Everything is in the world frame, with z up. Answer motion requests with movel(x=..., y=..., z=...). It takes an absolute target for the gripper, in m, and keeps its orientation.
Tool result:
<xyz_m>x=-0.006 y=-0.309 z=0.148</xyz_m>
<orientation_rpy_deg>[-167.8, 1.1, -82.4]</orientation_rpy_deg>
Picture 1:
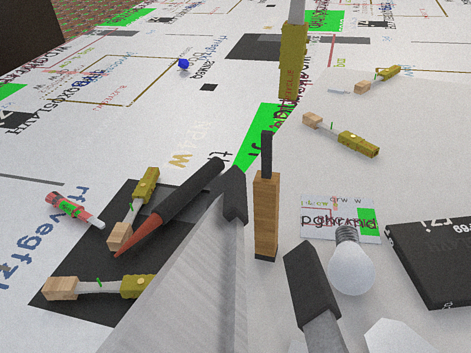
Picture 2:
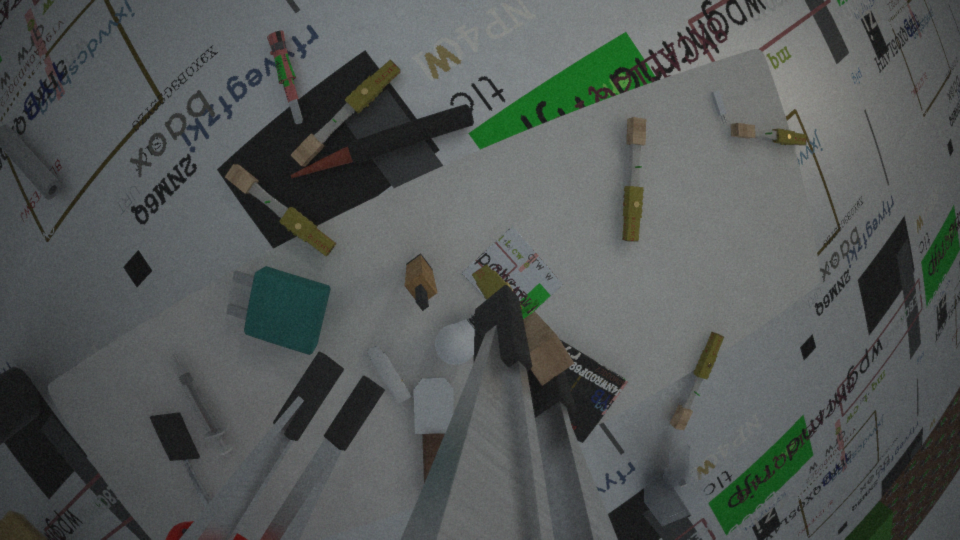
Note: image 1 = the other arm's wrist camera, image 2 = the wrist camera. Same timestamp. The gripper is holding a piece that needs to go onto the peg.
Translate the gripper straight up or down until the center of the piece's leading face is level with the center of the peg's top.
movel(x=-0.006, y=-0.309, z=0.143)
